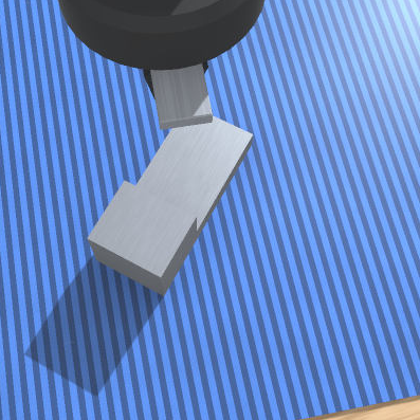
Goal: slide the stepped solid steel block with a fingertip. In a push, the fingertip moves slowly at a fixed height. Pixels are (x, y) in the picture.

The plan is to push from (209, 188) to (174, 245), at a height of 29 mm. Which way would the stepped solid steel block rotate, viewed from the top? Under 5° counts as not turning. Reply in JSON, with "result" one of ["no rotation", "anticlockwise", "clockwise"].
{"result": "clockwise"}
